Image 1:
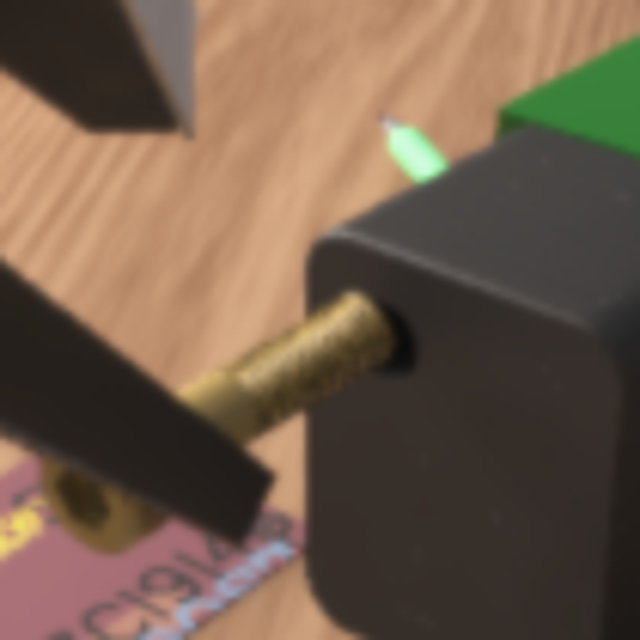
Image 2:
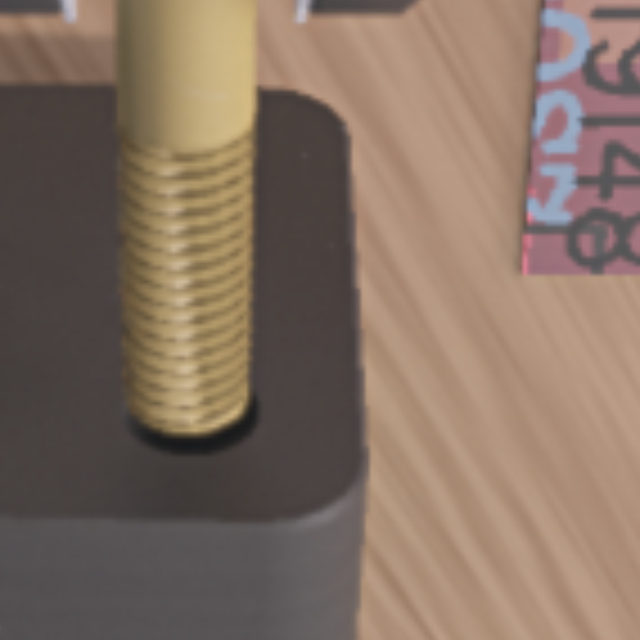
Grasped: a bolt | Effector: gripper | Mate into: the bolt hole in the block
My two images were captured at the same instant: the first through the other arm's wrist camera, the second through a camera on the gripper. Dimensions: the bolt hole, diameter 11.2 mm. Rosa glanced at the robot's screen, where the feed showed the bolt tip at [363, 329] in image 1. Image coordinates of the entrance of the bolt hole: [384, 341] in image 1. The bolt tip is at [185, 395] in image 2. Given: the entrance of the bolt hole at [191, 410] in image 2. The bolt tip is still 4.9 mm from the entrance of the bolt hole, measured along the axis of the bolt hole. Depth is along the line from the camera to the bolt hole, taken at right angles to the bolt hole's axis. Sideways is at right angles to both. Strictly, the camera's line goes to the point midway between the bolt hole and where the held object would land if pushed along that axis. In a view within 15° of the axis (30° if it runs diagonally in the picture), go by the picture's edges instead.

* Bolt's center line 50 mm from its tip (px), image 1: [83, 496]
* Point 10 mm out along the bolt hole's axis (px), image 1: [336, 370]
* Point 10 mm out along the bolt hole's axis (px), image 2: [191, 312]
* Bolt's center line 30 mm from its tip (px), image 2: [185, 61]
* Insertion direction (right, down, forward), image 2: [0.00, 0.80, 0.60]
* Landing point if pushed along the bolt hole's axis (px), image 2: [185, 442]
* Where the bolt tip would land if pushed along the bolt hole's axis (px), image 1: [387, 315]

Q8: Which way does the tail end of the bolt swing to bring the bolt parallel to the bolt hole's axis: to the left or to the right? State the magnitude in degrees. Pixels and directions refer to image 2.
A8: Right, 0.1°

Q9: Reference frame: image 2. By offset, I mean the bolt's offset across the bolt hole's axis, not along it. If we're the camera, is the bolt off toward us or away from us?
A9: toward us

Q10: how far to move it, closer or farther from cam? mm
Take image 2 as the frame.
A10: farther, 4.0 mm

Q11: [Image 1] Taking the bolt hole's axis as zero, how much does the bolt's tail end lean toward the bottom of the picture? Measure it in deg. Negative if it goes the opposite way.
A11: 0.0
